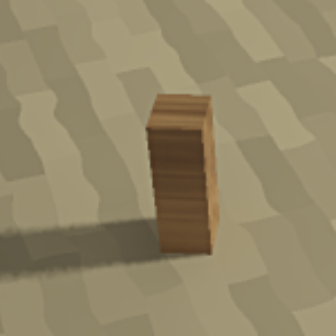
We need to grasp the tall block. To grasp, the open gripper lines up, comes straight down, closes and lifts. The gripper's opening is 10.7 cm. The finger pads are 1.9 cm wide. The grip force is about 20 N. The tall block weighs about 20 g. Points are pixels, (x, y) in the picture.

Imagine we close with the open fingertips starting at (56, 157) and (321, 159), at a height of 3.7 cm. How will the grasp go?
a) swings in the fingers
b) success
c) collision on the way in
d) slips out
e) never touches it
b
